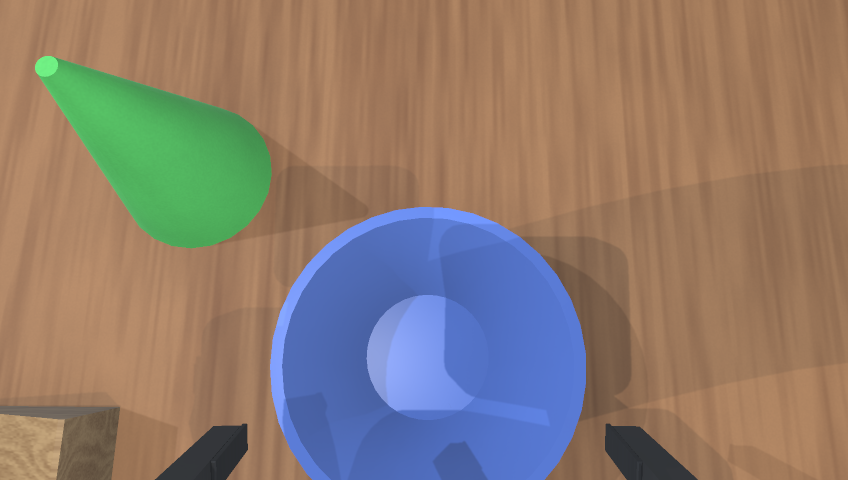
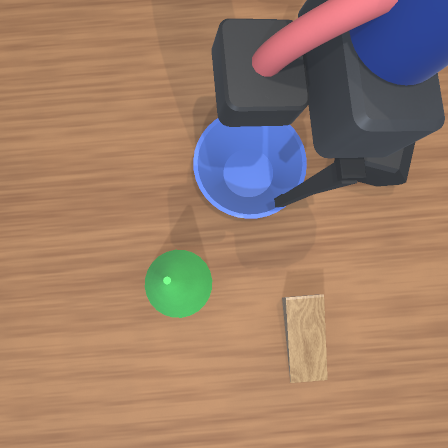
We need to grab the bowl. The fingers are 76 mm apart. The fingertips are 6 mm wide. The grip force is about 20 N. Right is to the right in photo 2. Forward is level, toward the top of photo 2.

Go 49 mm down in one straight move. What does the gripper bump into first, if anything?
The bowl
